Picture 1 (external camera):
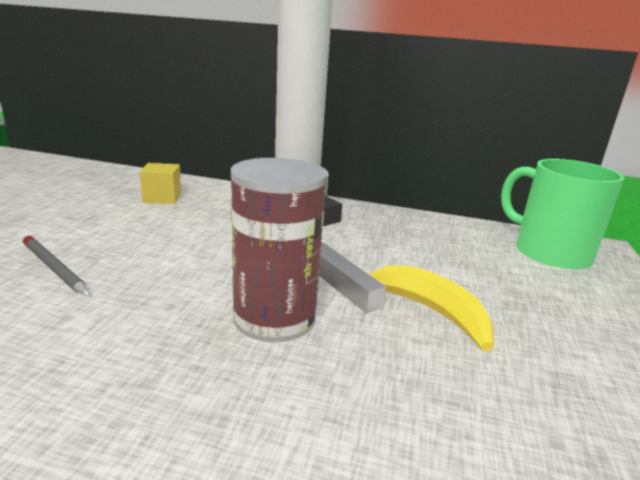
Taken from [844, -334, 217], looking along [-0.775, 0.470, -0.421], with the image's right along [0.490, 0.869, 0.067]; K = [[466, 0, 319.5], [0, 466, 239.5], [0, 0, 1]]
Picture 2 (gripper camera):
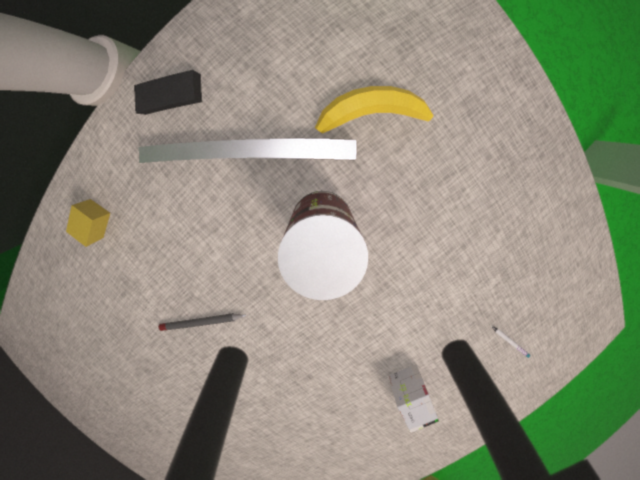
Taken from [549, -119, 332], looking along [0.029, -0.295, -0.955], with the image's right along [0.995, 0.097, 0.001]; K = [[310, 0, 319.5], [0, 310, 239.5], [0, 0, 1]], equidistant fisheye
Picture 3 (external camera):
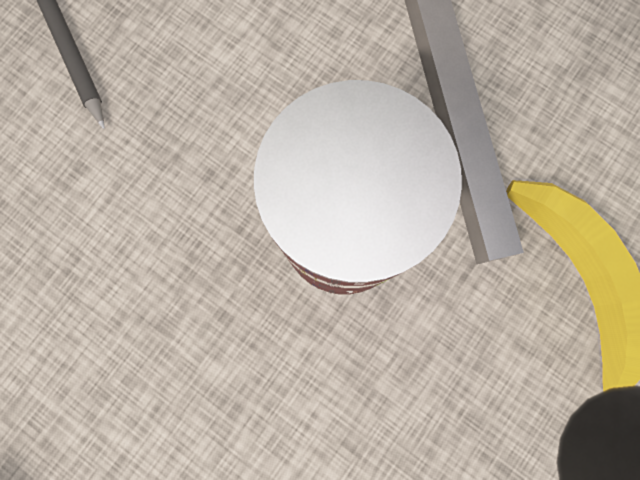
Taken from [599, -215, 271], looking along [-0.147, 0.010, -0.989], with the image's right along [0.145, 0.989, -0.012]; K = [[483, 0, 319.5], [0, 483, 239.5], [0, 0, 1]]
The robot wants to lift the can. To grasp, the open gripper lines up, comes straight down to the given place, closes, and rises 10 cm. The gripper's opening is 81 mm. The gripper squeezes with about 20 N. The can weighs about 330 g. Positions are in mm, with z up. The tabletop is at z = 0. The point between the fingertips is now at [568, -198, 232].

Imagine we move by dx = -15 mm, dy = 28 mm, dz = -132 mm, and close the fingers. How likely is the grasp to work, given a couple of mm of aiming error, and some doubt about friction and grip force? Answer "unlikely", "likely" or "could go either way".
unlikely
